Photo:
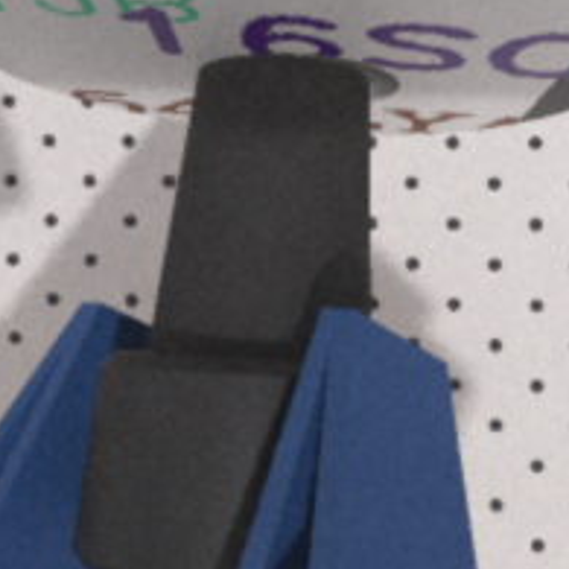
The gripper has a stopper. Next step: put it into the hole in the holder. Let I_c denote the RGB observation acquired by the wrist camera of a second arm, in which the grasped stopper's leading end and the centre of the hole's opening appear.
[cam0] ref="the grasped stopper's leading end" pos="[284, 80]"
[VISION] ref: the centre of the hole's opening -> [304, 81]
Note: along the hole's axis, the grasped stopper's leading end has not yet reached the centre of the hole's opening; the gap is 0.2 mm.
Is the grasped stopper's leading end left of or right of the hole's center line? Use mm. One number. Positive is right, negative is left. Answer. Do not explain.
-2.0
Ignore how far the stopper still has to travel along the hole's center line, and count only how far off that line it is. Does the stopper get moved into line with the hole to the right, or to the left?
right
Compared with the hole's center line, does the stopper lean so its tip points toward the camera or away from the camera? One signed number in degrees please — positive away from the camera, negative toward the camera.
0
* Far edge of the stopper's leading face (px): [283, 101]
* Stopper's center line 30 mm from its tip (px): [251, 452]
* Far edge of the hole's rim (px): [301, 104]
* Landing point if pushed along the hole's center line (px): [284, 77]
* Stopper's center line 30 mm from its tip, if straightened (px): [249, 451]
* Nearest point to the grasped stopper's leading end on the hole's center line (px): [304, 83]
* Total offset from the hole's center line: 2.1 mm
